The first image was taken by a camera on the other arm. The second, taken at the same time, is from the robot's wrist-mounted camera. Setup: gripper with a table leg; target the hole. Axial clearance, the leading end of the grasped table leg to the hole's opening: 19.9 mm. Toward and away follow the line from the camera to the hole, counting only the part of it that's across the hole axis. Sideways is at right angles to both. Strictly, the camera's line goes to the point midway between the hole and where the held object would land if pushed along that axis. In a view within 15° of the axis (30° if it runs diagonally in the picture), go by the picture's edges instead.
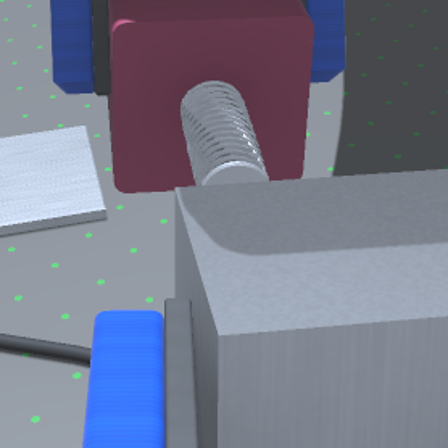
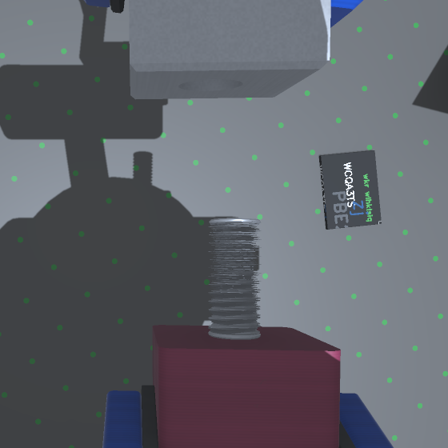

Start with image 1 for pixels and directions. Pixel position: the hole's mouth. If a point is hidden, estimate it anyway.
[322, 287]
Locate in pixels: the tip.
[235, 194]
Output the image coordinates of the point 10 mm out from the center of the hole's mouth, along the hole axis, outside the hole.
[294, 230]
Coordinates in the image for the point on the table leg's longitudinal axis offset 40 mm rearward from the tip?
[188, 23]
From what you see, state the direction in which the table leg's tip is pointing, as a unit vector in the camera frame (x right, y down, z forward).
[0.10, 0.41, -0.91]
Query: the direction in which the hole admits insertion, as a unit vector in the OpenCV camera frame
[0.13, 0.28, -0.95]
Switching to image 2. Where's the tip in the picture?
[234, 219]
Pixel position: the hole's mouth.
[210, 85]
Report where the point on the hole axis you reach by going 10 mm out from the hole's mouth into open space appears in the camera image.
[210, 154]
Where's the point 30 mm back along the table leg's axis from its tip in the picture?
[233, 420]
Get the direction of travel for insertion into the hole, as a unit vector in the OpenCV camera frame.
[-0.01, -1.00, -0.09]
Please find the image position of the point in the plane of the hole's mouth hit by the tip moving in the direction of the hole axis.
[235, 86]
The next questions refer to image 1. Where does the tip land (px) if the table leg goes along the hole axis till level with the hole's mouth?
[279, 301]
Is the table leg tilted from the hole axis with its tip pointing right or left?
Left
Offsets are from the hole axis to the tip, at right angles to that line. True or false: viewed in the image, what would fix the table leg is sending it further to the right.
True
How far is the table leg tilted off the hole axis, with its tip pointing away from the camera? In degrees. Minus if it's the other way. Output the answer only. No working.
7
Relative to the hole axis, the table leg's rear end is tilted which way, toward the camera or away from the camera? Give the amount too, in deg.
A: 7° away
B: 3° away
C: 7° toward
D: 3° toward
C
